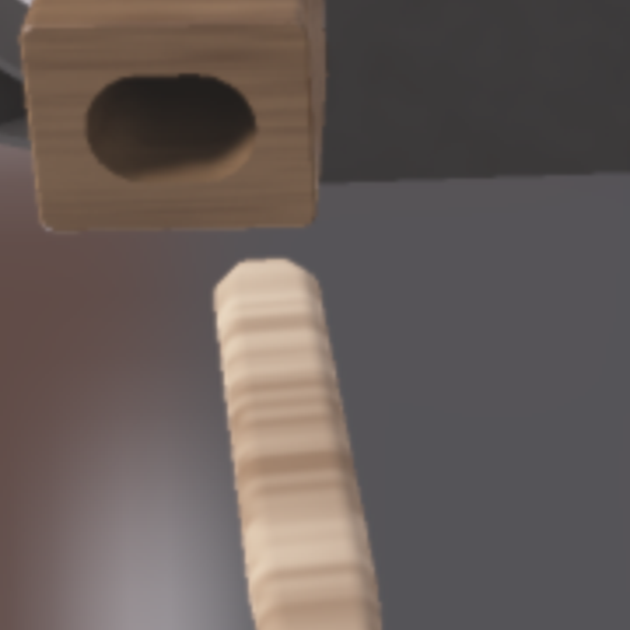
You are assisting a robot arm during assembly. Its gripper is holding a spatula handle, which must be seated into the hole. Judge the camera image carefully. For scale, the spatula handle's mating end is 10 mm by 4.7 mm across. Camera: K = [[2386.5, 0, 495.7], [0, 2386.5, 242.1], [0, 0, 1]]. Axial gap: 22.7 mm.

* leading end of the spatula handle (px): [263, 272]
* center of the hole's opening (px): [171, 129]
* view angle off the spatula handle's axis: 29.8°
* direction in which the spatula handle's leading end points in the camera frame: [-0.16, -0.48, 0.86]
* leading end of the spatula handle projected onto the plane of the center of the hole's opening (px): [274, 168]
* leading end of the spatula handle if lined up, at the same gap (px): [150, 231]
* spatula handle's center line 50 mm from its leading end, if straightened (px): [230, 580]

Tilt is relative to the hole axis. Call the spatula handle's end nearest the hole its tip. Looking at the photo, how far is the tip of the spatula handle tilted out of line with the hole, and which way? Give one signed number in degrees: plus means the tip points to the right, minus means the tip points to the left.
-7.3°

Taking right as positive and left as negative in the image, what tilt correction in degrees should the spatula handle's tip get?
7.3°

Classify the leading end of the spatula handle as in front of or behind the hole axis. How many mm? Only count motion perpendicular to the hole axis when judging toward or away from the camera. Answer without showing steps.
behind, 2.7 mm

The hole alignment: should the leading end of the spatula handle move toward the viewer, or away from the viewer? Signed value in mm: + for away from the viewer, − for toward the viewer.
-2.7
